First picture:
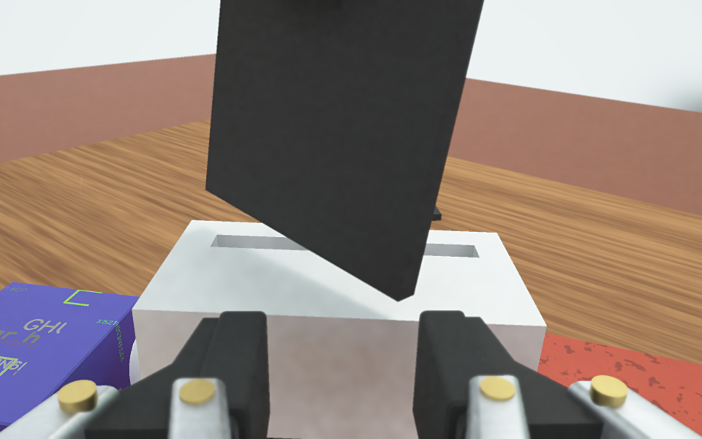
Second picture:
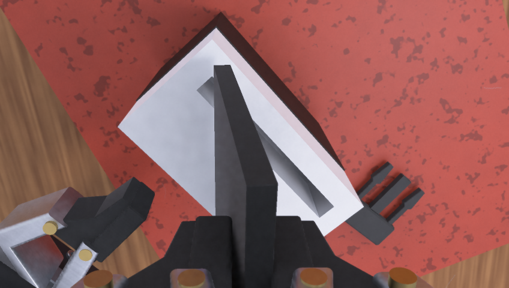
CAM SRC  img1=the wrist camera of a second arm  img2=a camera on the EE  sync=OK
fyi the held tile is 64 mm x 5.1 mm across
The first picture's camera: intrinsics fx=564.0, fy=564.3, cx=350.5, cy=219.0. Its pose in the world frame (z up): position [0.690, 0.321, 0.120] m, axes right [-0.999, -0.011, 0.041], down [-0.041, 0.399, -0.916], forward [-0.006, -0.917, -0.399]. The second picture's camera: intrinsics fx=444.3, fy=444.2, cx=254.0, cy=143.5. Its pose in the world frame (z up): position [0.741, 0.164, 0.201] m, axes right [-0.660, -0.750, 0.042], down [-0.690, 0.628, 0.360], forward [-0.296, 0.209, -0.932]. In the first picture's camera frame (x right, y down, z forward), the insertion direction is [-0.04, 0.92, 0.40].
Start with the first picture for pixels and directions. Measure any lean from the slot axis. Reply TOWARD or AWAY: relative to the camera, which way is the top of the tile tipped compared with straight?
AWAY

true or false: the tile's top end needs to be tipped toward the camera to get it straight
true

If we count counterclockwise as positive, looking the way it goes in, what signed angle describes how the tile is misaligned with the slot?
-43°

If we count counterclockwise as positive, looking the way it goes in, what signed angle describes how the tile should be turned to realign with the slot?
43°

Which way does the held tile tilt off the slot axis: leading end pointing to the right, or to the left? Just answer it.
left

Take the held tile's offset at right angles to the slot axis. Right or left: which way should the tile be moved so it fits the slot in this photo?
right

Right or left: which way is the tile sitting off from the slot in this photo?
left

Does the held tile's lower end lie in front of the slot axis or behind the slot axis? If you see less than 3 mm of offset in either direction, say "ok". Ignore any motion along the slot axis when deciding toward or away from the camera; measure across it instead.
in front

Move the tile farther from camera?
Yes
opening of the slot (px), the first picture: (345, 245)
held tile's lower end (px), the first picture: (295, 236)
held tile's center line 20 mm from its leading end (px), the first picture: (307, 150)
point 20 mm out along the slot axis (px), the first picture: (348, 169)
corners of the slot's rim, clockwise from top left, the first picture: (216, 234), (474, 245), (480, 257), (210, 246)
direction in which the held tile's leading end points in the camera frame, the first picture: [-0.17, 0.92, 0.36]
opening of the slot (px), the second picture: (269, 151)
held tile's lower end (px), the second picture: (222, 159)
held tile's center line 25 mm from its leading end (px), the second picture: (230, 198)
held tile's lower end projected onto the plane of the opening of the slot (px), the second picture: (222, 150)
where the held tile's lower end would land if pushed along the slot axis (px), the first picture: (295, 266)
